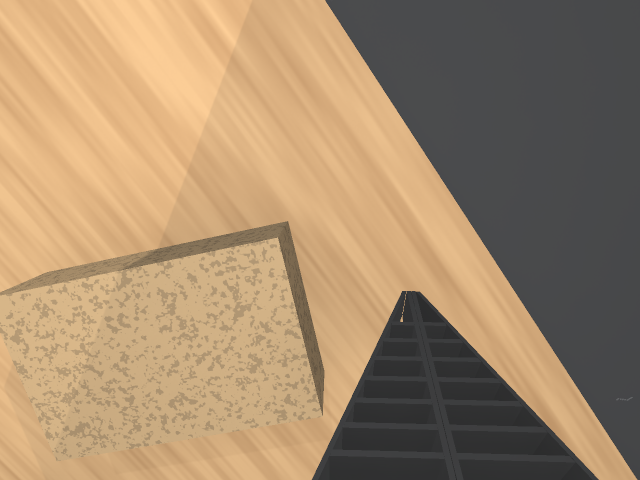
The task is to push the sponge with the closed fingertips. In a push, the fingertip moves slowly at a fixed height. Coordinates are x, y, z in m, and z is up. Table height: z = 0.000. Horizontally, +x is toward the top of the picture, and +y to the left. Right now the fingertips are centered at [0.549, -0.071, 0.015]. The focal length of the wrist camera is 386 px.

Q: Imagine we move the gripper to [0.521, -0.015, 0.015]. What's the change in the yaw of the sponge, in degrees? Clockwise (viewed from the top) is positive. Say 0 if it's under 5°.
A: 20

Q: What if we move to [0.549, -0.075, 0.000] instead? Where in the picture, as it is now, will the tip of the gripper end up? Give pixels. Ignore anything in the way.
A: [410, 291]

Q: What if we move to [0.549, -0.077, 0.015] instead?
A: [424, 304]

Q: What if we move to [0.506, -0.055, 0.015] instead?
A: [363, 401]

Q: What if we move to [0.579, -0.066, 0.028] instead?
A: [403, 238]
